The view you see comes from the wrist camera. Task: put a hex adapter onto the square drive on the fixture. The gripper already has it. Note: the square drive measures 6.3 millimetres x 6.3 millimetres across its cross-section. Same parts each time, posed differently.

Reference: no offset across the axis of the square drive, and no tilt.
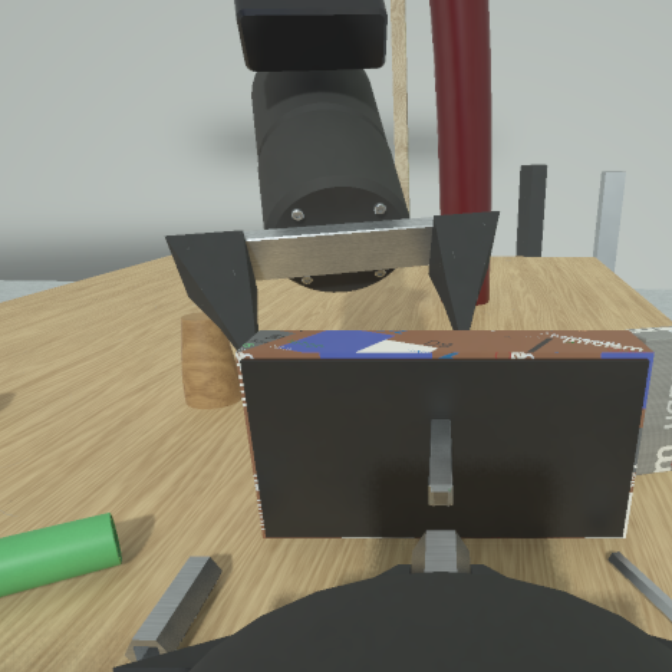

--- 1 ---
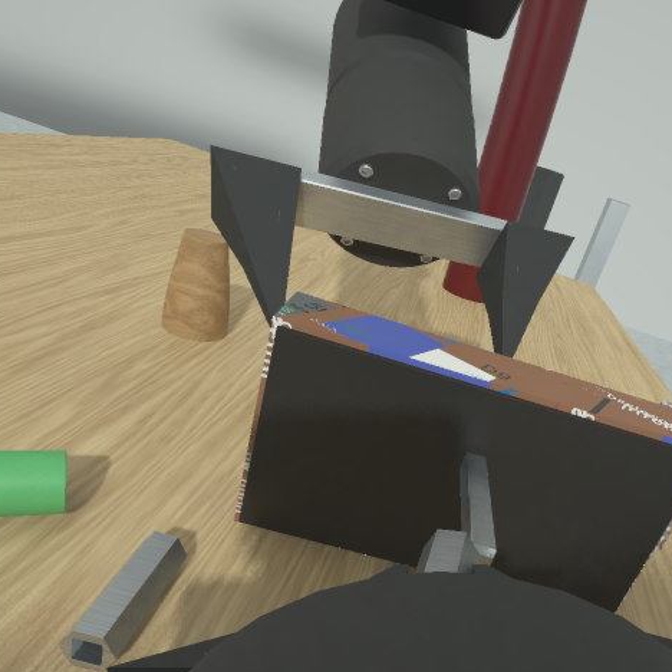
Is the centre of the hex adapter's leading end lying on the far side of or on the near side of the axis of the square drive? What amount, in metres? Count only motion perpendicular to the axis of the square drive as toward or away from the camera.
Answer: near side, 0.0042 m
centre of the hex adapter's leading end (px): x=451, y=550

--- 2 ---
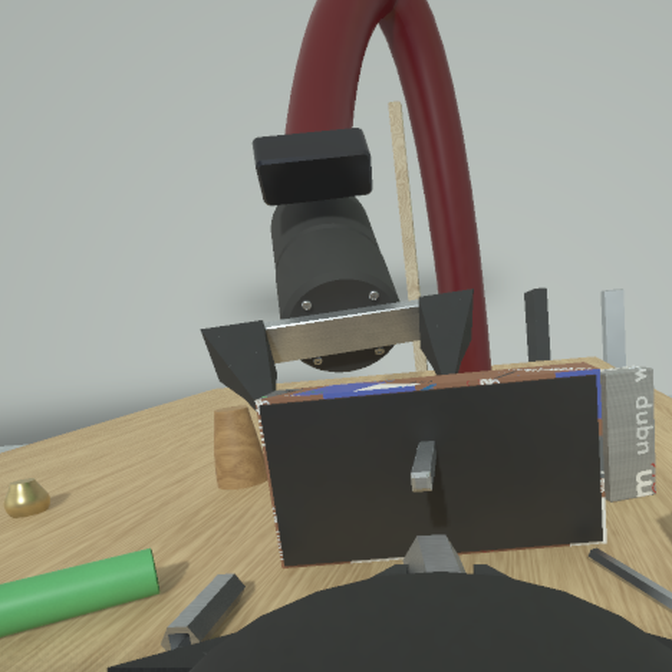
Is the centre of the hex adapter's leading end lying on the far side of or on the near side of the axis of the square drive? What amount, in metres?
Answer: far side, 0.0009 m
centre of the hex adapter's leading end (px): x=431, y=558

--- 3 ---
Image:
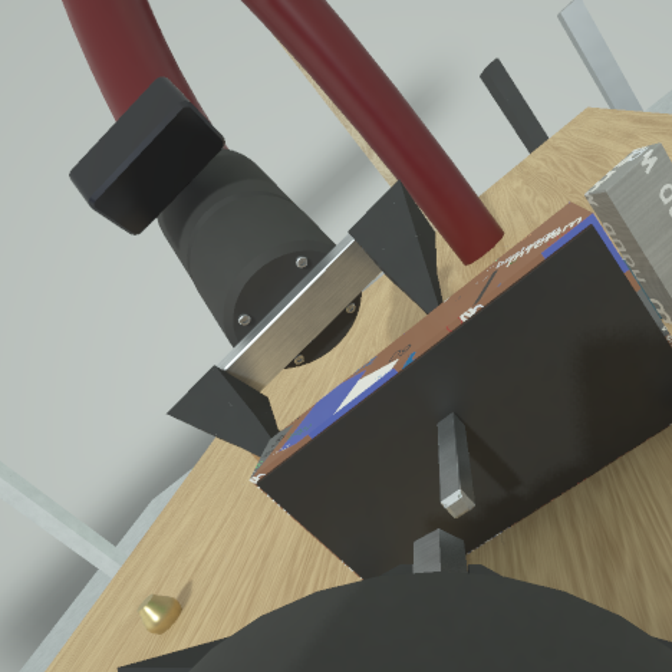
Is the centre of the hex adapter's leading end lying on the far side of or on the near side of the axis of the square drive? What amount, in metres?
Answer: far side, 0.0029 m
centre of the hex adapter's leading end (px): x=438, y=553

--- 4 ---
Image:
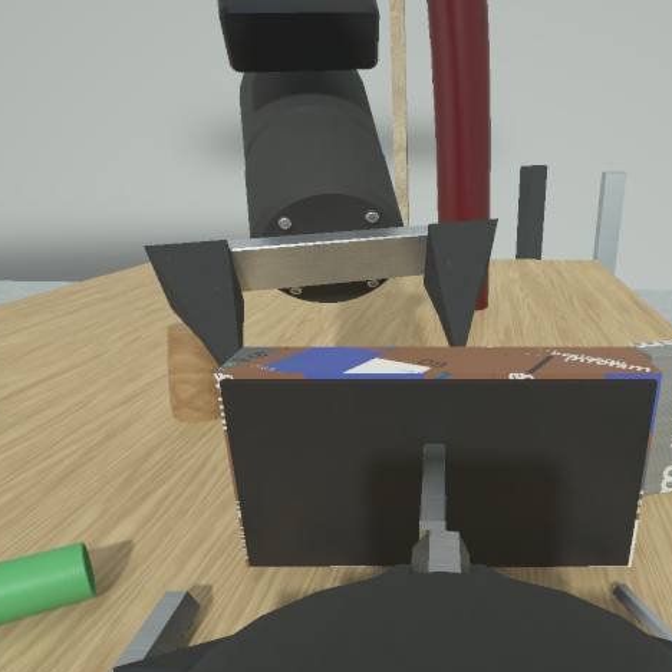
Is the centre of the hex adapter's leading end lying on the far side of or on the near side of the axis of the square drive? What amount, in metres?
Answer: near side, 0.0021 m
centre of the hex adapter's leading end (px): x=441, y=550

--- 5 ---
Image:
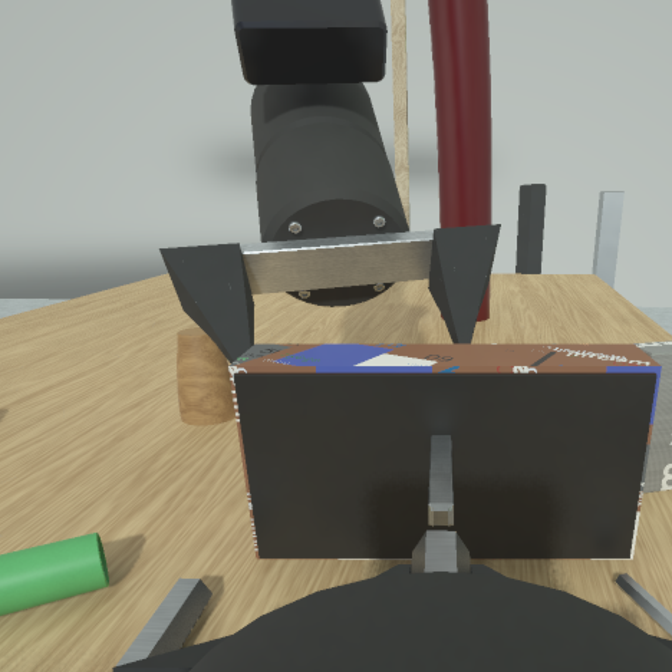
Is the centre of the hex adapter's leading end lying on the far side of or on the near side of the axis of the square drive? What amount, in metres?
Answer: 0.0000 m
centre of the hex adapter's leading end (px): x=440, y=551

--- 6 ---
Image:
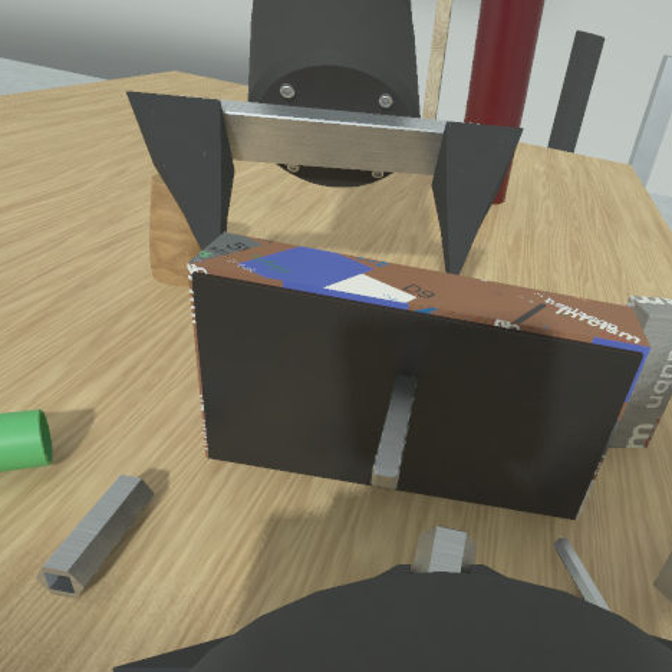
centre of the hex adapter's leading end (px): x=448, y=539

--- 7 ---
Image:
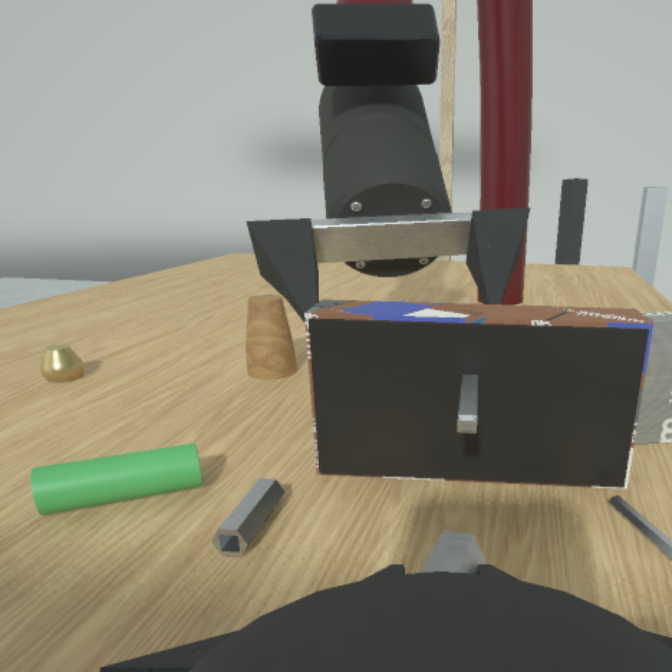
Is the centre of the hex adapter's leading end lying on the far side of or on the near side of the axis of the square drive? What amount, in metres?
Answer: far side, 0.0040 m
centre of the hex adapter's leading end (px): x=458, y=553
